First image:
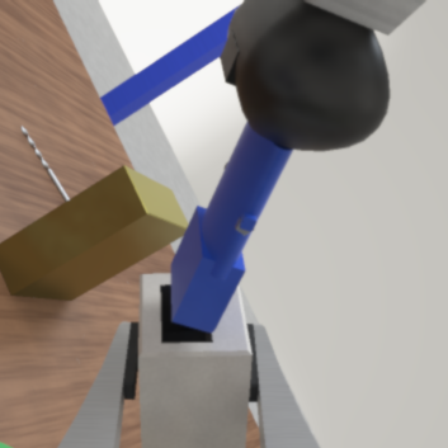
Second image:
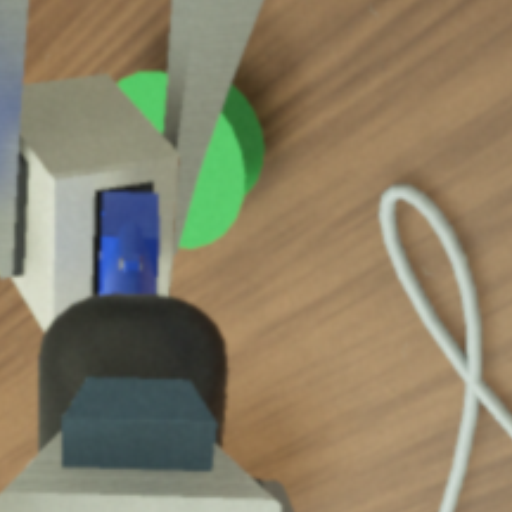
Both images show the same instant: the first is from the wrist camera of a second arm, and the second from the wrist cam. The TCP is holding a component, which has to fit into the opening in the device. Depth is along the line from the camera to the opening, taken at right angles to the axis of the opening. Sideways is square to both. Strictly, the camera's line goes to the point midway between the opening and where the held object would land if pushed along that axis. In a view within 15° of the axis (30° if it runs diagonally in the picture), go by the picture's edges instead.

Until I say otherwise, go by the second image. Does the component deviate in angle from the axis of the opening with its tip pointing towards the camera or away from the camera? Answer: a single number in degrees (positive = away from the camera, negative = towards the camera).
13

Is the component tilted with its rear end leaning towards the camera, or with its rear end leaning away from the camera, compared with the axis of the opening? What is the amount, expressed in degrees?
towards, 13°

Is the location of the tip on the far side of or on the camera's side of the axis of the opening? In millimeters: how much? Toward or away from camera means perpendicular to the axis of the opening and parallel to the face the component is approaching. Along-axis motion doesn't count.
camera's side, 2.8 mm

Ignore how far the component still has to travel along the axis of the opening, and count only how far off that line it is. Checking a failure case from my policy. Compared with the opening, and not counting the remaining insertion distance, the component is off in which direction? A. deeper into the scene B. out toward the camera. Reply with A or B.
B

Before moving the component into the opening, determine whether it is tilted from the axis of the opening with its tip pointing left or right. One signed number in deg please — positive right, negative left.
17

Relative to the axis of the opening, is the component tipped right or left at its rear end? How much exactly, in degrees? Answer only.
left, 17°

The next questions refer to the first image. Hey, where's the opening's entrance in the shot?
(185, 311)

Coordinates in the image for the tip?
(190, 299)

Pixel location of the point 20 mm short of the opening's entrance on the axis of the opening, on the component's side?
(185, 234)

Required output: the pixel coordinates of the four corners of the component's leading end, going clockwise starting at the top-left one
(170, 268), (205, 279), (211, 333), (172, 321)

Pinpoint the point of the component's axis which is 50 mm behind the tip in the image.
(290, 90)

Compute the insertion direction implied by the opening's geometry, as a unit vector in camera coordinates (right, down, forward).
[0.00, 0.83, 0.56]

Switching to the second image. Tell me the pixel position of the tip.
(128, 245)

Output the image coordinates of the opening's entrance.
(122, 244)

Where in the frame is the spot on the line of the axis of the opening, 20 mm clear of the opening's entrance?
(165, 301)

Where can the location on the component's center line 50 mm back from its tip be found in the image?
(129, 412)

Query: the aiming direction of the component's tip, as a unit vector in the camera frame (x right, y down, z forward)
[0.04, -0.60, 0.80]

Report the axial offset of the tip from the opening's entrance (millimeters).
5.2 mm

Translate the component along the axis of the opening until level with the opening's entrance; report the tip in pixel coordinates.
(117, 231)

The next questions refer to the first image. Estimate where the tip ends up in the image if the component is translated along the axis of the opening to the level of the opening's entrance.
(189, 318)
